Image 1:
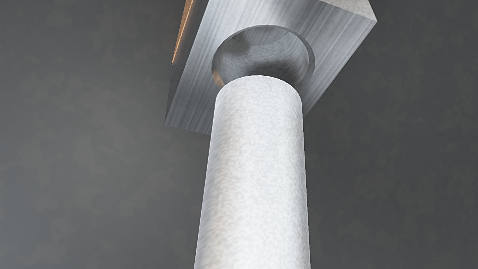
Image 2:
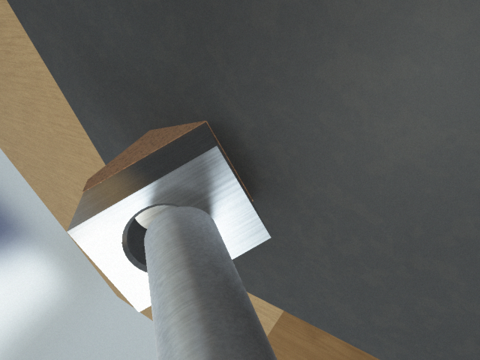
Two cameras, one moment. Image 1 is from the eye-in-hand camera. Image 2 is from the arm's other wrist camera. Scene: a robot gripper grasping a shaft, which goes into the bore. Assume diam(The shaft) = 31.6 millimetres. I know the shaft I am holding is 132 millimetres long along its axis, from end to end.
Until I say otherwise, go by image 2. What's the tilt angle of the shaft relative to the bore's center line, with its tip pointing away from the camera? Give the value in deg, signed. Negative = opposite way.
-1
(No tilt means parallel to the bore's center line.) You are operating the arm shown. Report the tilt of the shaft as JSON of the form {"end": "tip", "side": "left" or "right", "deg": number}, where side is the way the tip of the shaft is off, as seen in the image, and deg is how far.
{"end": "tip", "side": "left", "deg": 5}
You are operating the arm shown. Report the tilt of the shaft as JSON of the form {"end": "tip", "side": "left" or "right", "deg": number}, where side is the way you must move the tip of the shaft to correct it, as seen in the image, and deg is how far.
{"end": "tip", "side": "right", "deg": 5}
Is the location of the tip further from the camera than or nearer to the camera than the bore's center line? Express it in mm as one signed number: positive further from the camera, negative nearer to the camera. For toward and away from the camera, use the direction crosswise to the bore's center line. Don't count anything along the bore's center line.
-5.9
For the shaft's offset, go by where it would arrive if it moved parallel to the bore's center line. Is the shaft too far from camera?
No
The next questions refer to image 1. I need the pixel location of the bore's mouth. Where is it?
(263, 69)
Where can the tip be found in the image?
(258, 102)
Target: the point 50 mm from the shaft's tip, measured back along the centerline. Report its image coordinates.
(253, 229)
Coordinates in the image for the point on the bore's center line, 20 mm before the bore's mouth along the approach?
(266, 108)
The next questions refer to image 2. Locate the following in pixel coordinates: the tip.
(181, 237)
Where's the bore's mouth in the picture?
(164, 240)
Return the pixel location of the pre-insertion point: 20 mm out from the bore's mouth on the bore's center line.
(165, 266)
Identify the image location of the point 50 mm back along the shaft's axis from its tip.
(203, 318)
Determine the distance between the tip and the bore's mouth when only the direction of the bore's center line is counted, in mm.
8.0 mm
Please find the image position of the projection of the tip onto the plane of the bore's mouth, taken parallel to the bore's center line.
(180, 227)
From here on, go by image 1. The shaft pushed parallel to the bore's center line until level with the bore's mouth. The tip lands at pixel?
(257, 87)
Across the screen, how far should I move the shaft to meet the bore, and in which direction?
2.7 mm to the right
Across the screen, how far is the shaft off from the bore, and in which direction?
2.7 mm to the left
